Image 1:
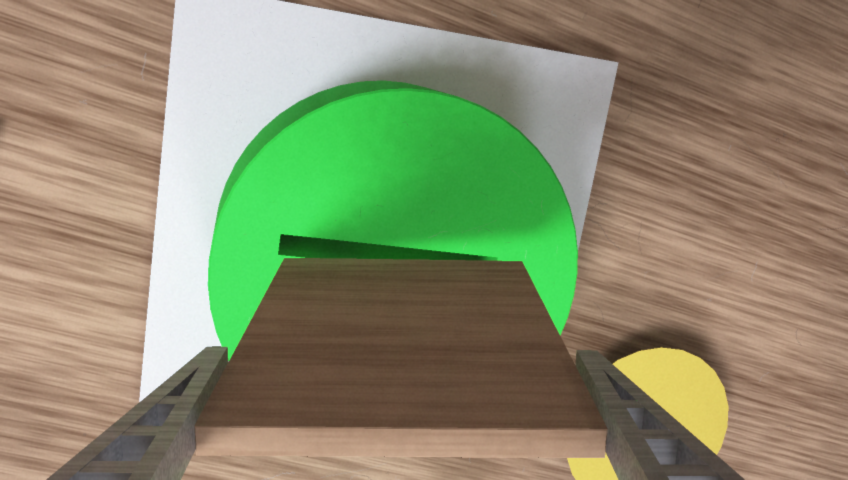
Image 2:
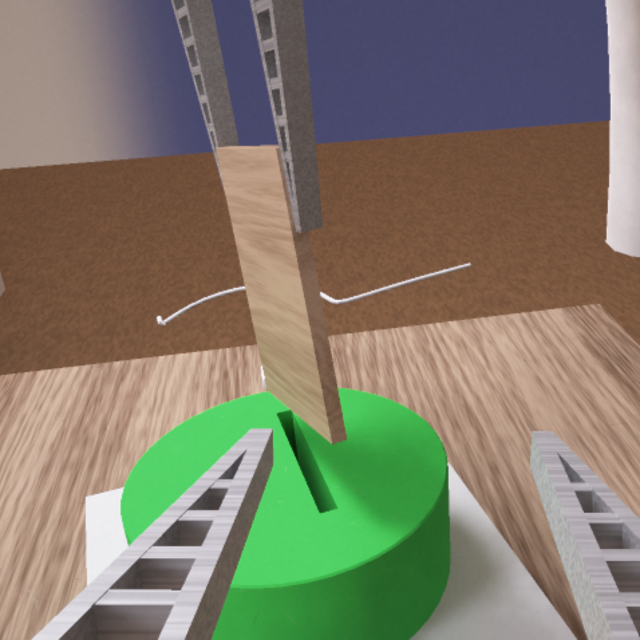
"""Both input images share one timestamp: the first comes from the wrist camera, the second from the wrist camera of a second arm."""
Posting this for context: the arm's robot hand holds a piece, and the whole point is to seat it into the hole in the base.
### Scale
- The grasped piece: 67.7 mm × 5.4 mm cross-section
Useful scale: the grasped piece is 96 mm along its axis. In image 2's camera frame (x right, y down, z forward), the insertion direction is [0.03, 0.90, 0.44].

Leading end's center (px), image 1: (403, 268)
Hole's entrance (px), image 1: (391, 256)
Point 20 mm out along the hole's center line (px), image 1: (403, 275)
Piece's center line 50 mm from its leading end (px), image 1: (403, 335)
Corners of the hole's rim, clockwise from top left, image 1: (280, 233), (498, 257), (494, 276), (277, 254)
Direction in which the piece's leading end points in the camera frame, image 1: [-0.02, -0.26, 0.96]
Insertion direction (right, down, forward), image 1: [-0.21, -0.25, 0.94]
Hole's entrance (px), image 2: (304, 456)
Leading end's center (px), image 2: (303, 412)
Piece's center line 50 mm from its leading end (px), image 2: (277, 281)
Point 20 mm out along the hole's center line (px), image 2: (298, 411)
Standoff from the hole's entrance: 1.88 cm
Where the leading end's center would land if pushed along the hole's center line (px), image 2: (308, 455)
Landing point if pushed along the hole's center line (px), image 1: (392, 251)
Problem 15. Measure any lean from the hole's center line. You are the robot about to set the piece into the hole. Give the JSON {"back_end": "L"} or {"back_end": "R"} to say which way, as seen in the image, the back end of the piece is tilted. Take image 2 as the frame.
{"back_end": "L"}
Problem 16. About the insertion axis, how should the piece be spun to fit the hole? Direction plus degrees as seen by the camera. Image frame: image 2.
CW 8°
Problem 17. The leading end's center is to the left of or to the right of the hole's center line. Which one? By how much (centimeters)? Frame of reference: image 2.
Right, 0.16 cm
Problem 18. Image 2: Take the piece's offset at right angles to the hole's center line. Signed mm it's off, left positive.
-1.6 mm
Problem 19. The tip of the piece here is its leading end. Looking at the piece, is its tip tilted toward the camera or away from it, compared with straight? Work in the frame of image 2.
toward
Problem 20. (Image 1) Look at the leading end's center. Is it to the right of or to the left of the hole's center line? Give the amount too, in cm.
Right, 0.02 cm
